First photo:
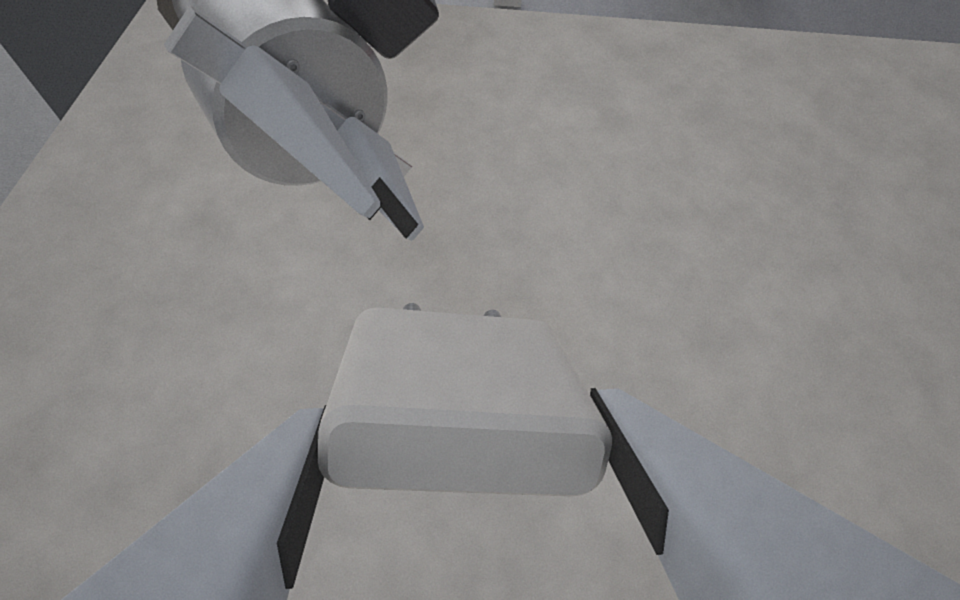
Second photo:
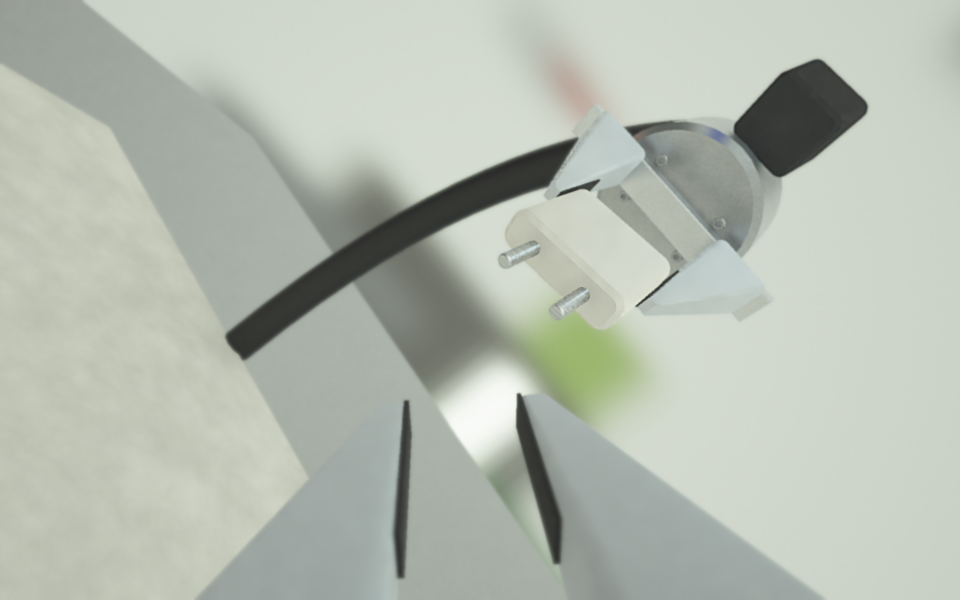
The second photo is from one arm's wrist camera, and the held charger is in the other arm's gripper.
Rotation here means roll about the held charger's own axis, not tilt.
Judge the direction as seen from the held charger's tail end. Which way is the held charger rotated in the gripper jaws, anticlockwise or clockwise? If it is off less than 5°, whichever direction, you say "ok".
clockwise

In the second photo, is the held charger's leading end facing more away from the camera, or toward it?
toward
